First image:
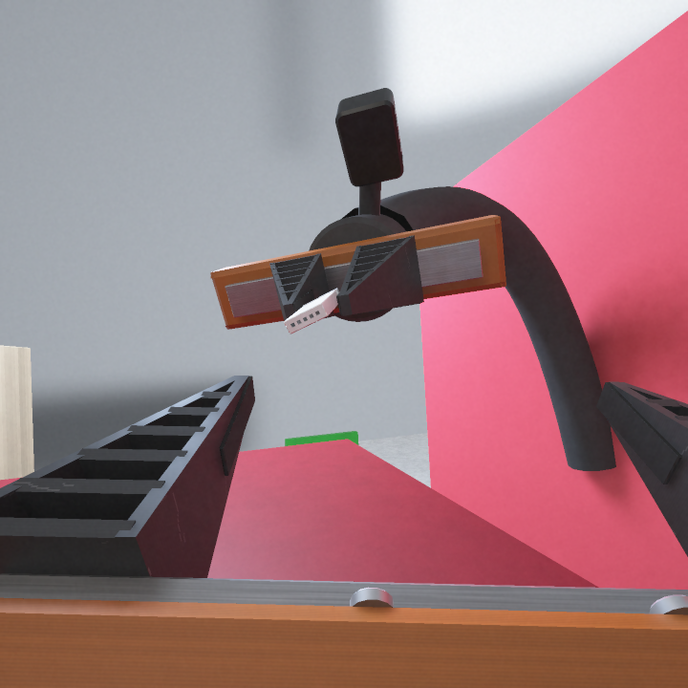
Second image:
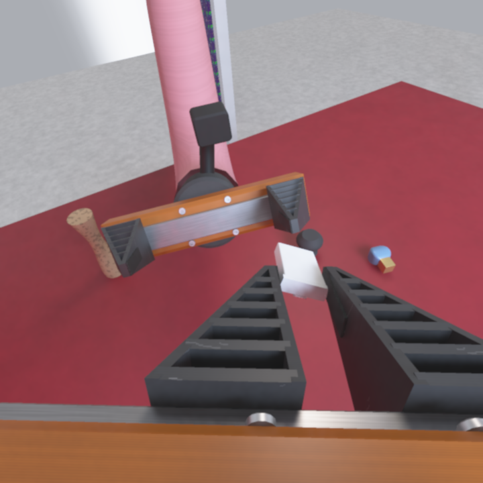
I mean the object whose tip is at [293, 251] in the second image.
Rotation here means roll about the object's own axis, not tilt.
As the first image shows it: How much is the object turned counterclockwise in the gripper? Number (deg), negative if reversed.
16
